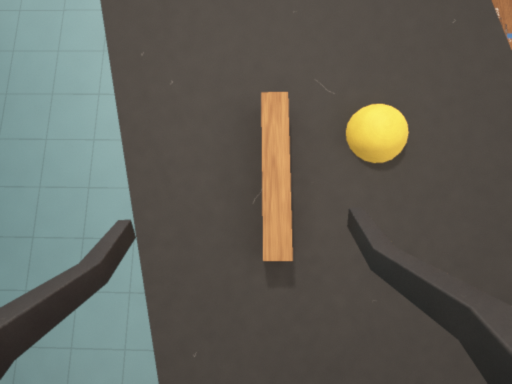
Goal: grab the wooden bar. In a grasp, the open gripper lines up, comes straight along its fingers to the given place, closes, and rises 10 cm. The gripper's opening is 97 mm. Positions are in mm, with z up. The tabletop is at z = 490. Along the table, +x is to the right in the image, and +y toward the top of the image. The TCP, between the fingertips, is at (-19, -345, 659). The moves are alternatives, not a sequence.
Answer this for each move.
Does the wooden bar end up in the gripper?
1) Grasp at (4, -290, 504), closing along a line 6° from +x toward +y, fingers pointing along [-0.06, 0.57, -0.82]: Yes
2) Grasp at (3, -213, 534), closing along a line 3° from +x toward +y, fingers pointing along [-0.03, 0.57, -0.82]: No
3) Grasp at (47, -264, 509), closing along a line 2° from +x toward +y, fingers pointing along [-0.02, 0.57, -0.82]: No
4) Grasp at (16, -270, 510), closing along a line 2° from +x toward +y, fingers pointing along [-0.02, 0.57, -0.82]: Yes
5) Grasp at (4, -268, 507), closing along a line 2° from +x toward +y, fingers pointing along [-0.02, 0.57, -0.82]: Yes
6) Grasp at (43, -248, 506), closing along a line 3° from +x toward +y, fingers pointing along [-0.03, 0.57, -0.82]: No
